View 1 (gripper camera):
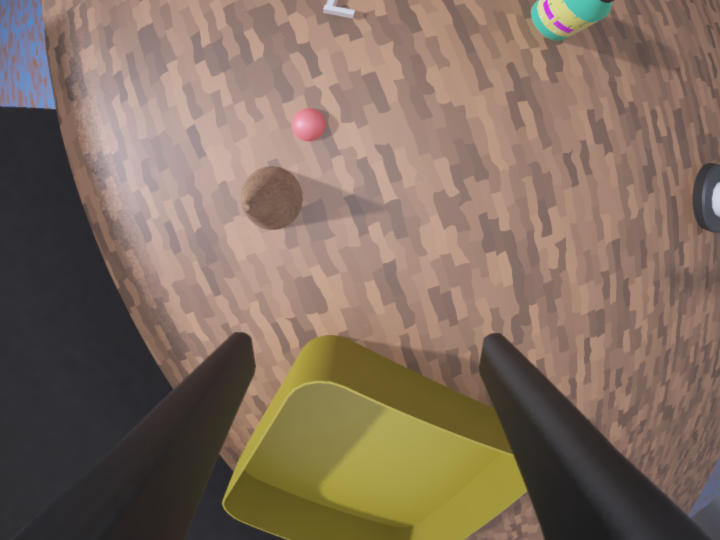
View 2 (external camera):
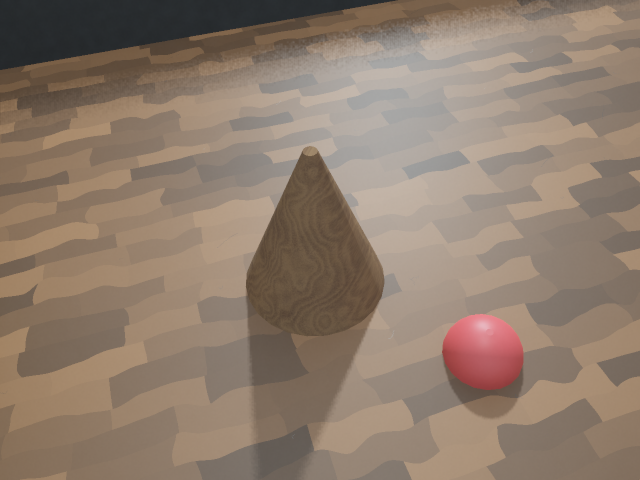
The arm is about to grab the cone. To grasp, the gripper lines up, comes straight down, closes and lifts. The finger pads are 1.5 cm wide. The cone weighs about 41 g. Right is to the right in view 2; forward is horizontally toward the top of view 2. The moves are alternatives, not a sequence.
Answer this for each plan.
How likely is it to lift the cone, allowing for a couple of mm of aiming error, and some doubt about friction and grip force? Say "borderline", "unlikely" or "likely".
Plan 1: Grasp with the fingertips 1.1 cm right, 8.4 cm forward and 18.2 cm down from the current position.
unlikely
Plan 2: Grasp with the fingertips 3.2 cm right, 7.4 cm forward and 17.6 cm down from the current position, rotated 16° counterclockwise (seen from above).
likely
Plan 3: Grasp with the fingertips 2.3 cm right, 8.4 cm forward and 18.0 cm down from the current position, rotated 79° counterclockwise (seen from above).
likely
